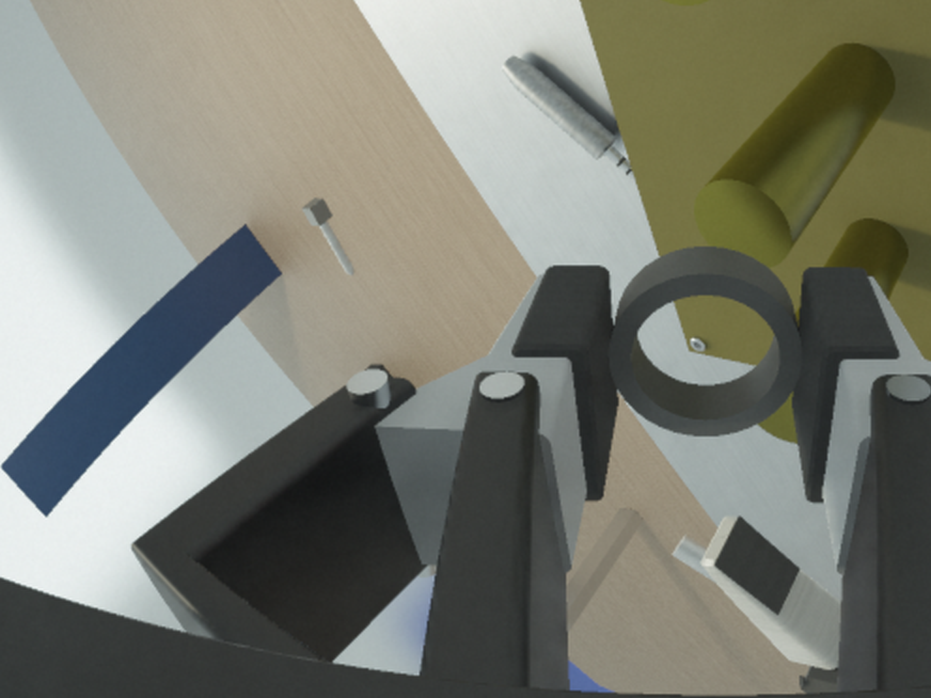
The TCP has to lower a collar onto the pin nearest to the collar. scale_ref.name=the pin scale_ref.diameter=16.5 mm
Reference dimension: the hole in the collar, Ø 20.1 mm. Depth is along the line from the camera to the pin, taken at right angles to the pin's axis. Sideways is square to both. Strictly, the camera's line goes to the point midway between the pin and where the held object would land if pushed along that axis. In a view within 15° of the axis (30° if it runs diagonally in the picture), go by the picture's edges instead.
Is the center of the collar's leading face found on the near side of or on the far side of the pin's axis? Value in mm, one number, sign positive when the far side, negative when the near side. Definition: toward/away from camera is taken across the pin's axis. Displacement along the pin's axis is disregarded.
6
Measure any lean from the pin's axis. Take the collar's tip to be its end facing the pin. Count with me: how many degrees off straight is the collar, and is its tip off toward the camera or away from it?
28 degrees, away from the camera.
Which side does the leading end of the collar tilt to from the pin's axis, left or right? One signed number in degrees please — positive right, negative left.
-16
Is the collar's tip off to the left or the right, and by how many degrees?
The left, 16°
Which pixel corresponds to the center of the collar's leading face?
(705, 328)
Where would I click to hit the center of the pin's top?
(741, 226)
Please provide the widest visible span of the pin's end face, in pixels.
108
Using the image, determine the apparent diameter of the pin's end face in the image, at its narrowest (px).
76
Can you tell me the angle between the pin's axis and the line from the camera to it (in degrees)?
45
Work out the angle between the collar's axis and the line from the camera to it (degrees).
31
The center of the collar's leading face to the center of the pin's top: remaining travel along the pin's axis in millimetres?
15 mm
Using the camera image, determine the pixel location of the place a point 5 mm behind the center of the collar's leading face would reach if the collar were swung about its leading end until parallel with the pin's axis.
(689, 351)
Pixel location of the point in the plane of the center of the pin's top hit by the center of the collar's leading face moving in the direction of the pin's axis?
(750, 266)
